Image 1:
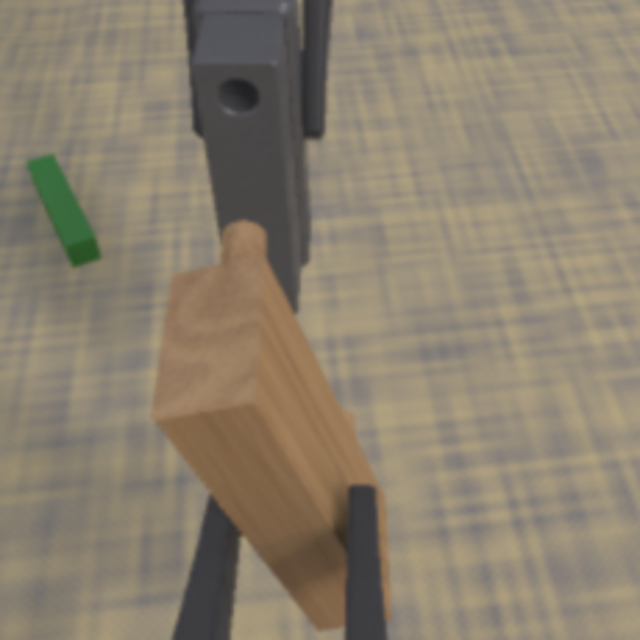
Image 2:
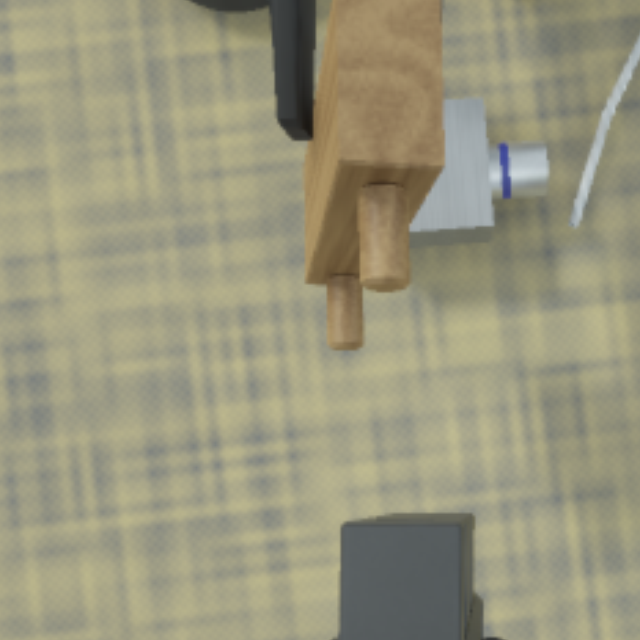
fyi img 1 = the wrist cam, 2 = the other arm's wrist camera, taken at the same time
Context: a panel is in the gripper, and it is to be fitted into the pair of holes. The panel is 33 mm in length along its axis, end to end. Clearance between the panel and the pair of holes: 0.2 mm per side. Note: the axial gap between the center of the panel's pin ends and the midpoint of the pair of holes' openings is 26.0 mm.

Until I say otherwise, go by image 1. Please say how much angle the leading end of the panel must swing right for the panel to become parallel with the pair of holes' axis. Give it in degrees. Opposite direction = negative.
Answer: 2
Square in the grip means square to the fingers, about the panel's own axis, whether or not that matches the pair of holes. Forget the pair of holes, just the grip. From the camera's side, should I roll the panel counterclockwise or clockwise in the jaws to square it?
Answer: clockwise
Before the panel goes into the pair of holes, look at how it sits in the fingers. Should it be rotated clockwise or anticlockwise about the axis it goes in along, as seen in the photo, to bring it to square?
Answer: It should be rotated clockwise.
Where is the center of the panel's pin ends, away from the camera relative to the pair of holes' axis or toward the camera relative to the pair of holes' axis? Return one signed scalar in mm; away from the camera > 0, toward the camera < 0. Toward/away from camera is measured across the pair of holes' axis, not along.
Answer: 0
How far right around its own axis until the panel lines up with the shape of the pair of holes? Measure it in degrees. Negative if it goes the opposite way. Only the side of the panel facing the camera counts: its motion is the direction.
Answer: 15
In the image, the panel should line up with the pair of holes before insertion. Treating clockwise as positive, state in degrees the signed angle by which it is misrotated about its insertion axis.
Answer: -15°
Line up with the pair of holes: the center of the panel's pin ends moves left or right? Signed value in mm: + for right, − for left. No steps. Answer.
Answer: -9
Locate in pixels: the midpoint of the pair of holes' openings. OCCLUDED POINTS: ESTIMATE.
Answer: (251, 205)
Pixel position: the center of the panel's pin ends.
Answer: (296, 335)
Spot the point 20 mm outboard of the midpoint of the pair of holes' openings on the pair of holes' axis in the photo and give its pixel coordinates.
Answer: (240, 296)
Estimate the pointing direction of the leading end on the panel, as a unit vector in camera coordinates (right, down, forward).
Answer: [-0.05, -0.73, 0.68]
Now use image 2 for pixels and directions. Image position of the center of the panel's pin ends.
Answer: (362, 323)
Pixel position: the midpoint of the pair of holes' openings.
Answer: (422, 516)
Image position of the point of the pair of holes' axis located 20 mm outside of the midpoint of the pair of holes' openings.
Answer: (424, 366)
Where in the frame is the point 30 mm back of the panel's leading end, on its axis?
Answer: (358, 109)
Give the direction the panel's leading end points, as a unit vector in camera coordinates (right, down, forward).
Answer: [0.03, 1.00, -0.09]
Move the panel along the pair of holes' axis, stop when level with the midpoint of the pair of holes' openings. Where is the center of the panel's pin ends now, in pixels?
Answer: (358, 515)
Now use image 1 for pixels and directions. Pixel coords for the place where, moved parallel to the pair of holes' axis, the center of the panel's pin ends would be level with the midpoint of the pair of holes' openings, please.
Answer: (305, 213)
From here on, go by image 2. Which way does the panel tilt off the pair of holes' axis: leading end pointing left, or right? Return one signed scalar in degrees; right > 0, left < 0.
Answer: 2
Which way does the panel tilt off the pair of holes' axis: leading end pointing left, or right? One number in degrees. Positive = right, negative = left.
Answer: 2
